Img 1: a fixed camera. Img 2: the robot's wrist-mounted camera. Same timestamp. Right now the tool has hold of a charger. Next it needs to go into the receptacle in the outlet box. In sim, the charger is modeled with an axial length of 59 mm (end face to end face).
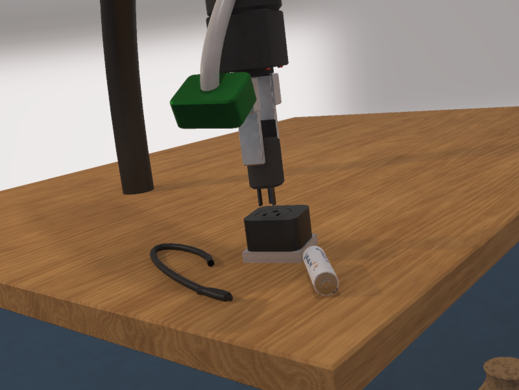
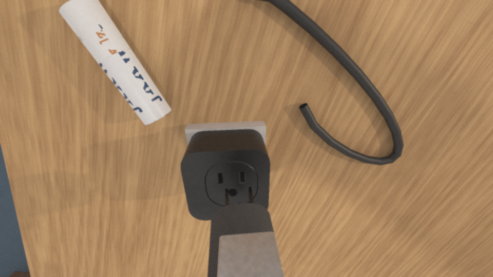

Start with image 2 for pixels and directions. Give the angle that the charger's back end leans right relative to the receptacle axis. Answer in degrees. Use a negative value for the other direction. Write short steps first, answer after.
Tip at (238, 197)
20 mm back along its center line: (241, 229)
If it were straight, that would be at (240, 227)
The difference has a component of 1.3 px right
At about 2.1 px/mm, that's 1.3 / 2.1 = 0.6 mm
Its back end leans asin(0.6 / 20) = 2° that way, so its tip points left
=> 2

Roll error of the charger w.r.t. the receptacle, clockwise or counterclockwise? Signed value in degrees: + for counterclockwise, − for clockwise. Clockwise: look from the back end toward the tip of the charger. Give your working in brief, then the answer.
Across its tip, its midline runs from (226, 199) to (251, 196)
Matched to the receptacle, that would run from (226, 198) to (251, 196)
So it's rolled about 1° counterclockwise
=> 1

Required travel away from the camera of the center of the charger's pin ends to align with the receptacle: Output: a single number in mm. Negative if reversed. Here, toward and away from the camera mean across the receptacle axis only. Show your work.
Image 2: tip at (238, 197), receptacle at (231, 185)
Image 1: tip at (269, 204), receptacle at (273, 213)
Let g be the gap along the axis, d the offset away from image 2's camera, and s the offset to the right in image 2
s ≈ 3.8 mm
In image 2 it looks 7.0 mm out along the axis: 0.63 g + 0.78 d - 0.02 s = 7.0
In image 1 it looks 8.1 mm out along the axis: 0.97 g + 0.22 d + 0.09 s = 8.1
Solving: g = 7.3 mm, d = 3.2 mm
=> -3.2

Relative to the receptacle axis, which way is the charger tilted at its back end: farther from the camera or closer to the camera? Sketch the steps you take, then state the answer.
If it were straight, the charger would be seen about 42° from end-on
It's seen about 47° from end-on
Its back end leans 47 - 42 = 5° farther from the camera, so its tip points closer to the camera
=> Farther

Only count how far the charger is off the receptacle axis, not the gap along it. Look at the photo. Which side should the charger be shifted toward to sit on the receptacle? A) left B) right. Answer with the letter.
A

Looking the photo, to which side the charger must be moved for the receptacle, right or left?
Left
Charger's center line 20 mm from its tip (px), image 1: (266, 182)
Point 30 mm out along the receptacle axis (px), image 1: (269, 180)
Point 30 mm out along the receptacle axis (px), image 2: (231, 227)
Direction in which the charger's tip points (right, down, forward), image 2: [-0.10, -0.51, 0.86]
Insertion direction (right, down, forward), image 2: [-0.07, -0.44, 0.90]
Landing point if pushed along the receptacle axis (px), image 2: (238, 189)
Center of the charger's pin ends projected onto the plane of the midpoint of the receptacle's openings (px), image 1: (270, 212)

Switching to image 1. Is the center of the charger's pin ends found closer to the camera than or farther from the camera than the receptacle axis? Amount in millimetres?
4.6 mm farther

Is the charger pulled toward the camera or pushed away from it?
pushed
